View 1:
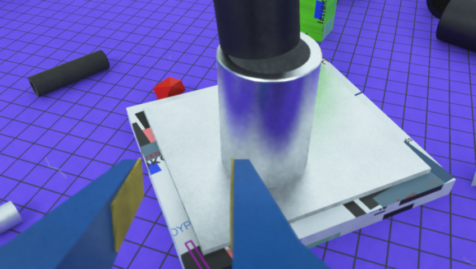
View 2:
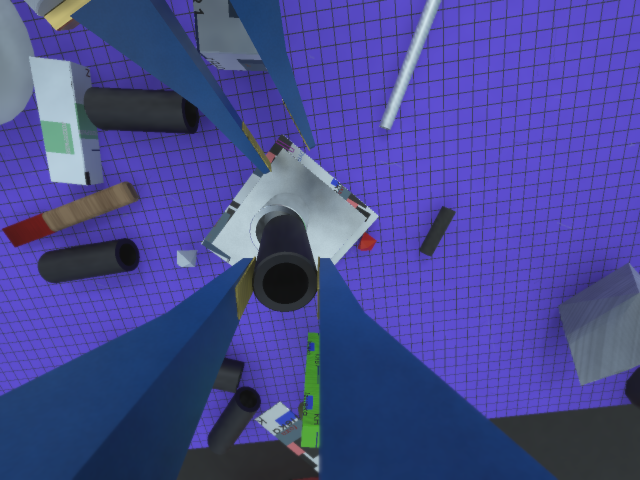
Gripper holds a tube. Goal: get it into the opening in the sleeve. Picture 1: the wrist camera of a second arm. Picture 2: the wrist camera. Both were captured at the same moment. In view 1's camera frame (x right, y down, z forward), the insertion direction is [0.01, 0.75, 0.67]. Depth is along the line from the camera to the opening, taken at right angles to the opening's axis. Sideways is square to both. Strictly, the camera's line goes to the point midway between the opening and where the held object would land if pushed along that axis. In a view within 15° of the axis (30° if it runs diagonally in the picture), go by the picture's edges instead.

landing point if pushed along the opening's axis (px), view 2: (285, 235)
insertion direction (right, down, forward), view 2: [0.00, -0.30, 0.95]
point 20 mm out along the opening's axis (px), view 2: (272, 242)

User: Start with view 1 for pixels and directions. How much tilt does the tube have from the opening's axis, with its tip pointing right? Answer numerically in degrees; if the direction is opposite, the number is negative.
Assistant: 6

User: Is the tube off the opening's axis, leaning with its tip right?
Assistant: yes
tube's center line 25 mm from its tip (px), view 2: (285, 250)
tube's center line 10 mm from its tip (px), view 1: (257, 11)

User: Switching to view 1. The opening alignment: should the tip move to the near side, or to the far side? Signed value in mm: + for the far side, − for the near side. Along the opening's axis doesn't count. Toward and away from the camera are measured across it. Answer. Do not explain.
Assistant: -3.5

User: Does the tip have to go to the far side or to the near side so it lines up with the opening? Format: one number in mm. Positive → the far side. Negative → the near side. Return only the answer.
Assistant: -3.5

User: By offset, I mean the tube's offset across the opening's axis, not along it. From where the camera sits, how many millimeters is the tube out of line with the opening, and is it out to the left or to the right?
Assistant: 3.2 mm, to the left

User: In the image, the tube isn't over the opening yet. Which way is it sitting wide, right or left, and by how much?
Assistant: Left, 3.2 mm
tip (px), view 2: (284, 236)
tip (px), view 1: (259, 39)
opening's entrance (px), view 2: (278, 232)

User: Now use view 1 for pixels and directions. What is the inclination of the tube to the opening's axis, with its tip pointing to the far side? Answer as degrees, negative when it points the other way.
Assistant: -3

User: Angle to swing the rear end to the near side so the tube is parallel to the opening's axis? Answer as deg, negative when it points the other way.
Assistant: 3
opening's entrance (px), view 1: (269, 50)
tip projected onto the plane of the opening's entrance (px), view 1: (259, 44)
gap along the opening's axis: 1.8 mm

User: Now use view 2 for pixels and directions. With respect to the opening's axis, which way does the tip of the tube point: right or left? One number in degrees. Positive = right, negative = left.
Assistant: -7

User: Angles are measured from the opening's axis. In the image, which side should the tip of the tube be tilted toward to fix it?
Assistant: Right
